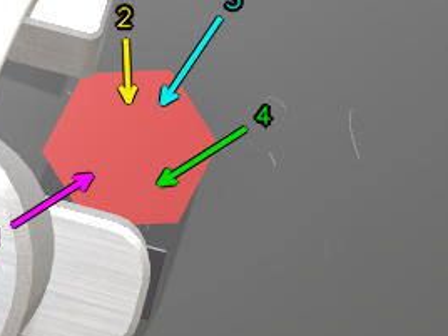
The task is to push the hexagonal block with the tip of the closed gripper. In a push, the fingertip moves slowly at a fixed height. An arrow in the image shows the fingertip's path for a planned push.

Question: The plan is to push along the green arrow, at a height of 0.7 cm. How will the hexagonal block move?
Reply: It slides, and turns clockwise by about 30° (seen from above).

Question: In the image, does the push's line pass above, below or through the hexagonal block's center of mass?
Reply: Below it

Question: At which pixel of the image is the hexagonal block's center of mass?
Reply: (130, 148)

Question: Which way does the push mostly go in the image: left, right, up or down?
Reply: left

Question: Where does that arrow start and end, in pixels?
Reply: From (244, 129) to (160, 183)
